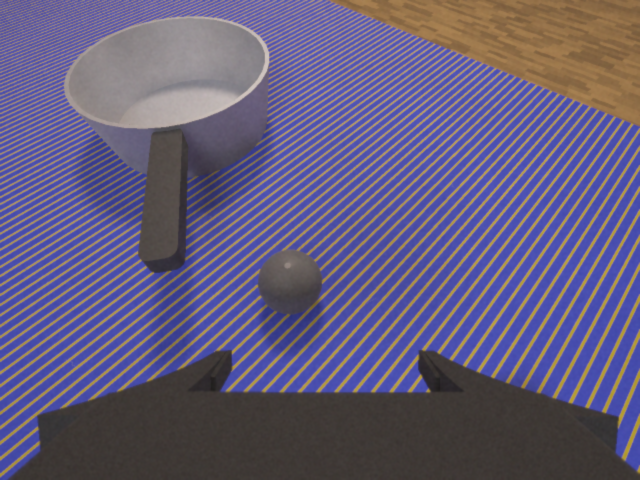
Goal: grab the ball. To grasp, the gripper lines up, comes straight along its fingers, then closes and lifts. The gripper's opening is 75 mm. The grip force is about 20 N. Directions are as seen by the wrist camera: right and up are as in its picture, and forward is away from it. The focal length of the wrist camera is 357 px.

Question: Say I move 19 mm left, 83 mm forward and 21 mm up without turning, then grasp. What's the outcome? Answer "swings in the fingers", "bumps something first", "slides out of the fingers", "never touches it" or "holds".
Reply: holds

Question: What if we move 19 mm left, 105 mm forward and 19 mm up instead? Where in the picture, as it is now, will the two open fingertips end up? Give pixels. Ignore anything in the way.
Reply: [242, 281] and [349, 281]

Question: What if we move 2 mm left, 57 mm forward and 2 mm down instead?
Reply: [254, 328] and [387, 328]

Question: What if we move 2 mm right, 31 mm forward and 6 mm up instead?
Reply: [251, 325] and [404, 325]

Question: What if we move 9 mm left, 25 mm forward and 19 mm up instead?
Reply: [226, 302] and [384, 302]

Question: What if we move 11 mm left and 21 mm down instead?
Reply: [205, 410] and [391, 410]

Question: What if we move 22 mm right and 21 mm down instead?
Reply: [287, 411] and [473, 412]

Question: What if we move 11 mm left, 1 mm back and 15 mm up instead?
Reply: [204, 323] and [391, 323]
